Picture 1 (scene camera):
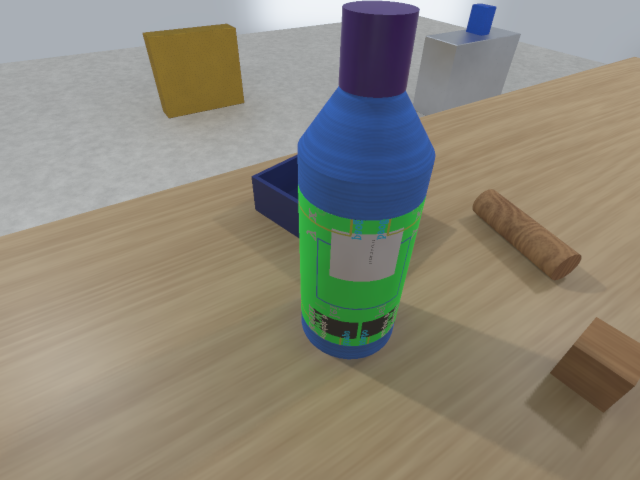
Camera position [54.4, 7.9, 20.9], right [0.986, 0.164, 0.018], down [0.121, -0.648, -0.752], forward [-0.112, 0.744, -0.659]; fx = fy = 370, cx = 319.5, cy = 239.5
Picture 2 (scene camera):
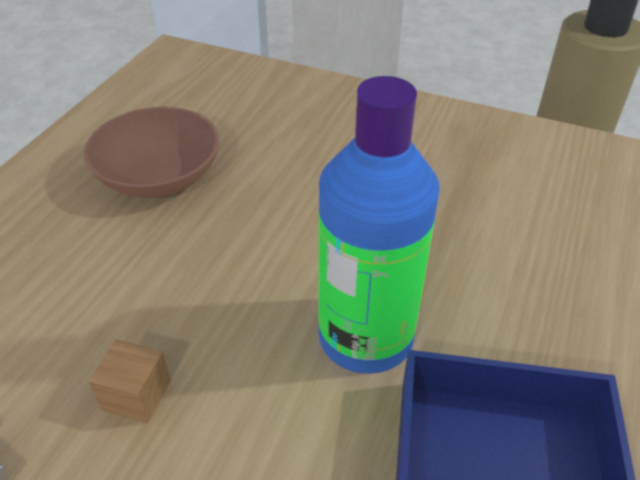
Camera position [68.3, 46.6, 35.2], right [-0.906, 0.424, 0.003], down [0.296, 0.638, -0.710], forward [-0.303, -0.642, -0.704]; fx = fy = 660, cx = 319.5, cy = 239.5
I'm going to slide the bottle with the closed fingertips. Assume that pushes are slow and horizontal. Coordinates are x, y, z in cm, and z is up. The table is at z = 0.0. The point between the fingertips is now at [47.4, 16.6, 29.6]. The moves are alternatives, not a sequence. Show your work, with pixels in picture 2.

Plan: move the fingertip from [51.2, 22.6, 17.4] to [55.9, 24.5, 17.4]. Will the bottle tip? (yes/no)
Center of mass: [373, 253]
Path: [423, 85] to [358, 127]
The push is 17.4 cm up, and the edge of the base is 3.1 cm past the center of mass.
Tipping takes table friction over about 0.2, and most tables have more.
Answer: yes

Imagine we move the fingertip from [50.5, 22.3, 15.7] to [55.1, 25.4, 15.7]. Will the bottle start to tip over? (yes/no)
Center of mass: [373, 253]
Path: [429, 107] to [380, 163]
The push is 15.7 cm up, and the edge of the base is 3.2 cm past the center of mass.
Tipping takes table friction over about 0.2, and most tables have more.
Answer: yes
